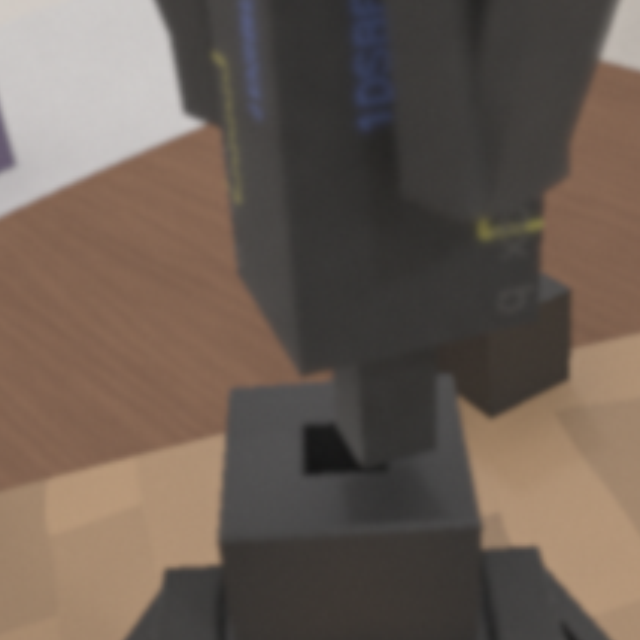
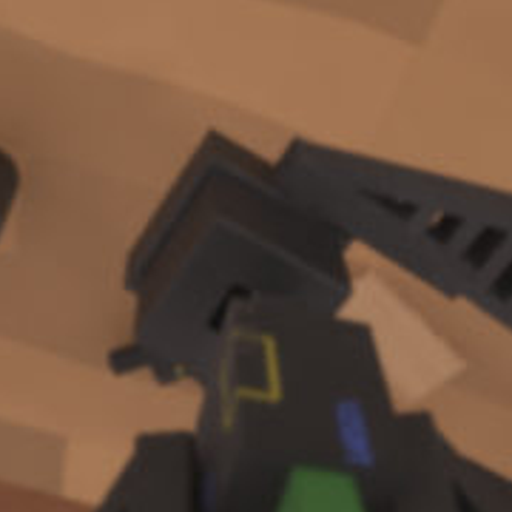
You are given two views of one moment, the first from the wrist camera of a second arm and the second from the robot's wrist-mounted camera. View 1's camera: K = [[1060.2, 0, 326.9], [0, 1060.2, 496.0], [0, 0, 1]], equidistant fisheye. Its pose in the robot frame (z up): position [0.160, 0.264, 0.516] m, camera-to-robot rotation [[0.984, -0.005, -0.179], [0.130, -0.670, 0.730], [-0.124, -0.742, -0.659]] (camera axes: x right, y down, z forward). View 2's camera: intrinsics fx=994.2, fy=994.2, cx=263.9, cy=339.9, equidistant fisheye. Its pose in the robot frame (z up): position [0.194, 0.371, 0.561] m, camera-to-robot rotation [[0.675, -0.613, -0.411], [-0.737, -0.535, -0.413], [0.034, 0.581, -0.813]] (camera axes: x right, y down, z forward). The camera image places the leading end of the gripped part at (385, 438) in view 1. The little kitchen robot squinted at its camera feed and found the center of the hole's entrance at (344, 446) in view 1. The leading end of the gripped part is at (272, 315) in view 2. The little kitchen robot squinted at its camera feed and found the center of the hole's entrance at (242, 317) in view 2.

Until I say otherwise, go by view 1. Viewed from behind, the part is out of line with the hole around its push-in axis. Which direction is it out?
Counterclockwise
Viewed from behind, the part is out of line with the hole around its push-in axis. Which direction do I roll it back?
Clockwise
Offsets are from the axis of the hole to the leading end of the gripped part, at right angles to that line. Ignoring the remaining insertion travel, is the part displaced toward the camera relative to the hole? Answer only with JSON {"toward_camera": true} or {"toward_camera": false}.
{"toward_camera": true}
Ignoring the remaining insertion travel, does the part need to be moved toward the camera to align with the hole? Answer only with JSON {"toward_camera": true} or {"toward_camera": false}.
{"toward_camera": false}
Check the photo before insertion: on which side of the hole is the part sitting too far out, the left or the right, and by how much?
The right, 3.1 mm
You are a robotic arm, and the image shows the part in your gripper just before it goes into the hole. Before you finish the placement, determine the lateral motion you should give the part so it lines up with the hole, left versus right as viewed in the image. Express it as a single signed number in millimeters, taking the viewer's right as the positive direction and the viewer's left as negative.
-3.1 mm
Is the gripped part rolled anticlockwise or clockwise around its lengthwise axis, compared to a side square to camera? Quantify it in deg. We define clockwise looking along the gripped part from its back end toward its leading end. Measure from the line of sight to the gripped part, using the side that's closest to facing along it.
anticlockwise, 20.9°
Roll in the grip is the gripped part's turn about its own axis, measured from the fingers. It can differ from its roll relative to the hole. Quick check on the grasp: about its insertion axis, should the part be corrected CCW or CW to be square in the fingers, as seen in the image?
CCW
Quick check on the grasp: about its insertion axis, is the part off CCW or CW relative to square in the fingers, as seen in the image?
CW
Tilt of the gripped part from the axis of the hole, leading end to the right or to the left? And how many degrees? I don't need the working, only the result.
0.0°
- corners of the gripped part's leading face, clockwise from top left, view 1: (335, 426), (406, 408), (436, 450), (363, 470)
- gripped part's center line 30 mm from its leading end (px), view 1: (370, 41)
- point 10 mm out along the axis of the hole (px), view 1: (337, 336)
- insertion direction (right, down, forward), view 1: [0.06, 0.76, 0.65]
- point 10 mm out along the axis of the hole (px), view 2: (246, 364)
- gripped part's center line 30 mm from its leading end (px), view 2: (294, 486)
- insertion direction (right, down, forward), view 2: [-0.06, -0.53, 0.85]
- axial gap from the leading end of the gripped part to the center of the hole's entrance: 2.2 mm
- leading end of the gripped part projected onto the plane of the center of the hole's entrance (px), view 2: (271, 305)
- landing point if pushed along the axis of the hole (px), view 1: (386, 460)
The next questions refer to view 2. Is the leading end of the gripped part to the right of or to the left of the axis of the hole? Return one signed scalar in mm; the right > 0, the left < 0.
3.5
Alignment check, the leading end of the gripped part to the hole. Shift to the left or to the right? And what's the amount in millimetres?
left, 3.5 mm
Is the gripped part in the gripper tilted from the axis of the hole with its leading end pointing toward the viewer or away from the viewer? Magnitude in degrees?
0.0°
